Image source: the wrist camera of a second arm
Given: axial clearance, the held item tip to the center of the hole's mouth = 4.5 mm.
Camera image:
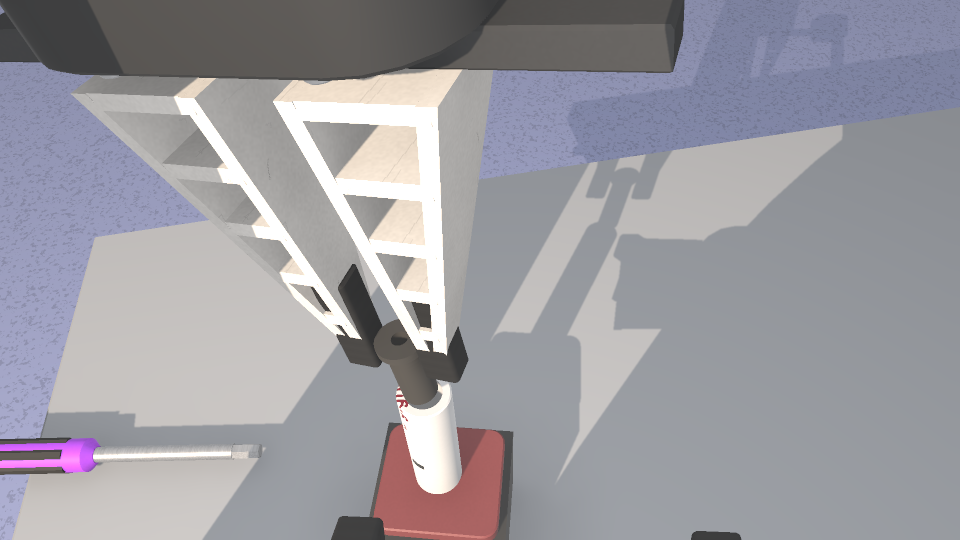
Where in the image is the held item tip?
[420, 389]
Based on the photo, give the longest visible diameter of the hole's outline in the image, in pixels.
38
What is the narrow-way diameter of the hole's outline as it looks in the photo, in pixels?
32
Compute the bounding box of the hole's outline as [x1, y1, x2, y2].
[405, 376, 442, 409]
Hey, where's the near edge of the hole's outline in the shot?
[426, 409]
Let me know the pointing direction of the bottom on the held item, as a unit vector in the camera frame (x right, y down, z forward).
[0.17, 0.69, 0.70]
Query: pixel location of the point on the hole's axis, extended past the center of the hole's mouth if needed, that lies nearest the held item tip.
[422, 383]
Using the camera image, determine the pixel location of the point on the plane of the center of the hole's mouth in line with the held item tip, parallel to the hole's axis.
[422, 398]
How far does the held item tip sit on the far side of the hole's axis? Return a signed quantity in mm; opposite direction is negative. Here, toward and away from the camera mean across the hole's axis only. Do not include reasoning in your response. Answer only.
-2
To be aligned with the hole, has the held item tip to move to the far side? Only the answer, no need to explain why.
yes
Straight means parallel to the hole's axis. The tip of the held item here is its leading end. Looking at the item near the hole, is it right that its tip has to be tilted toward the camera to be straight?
No
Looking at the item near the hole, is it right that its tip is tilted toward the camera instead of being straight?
Yes
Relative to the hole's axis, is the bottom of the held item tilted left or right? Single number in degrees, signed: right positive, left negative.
7.0
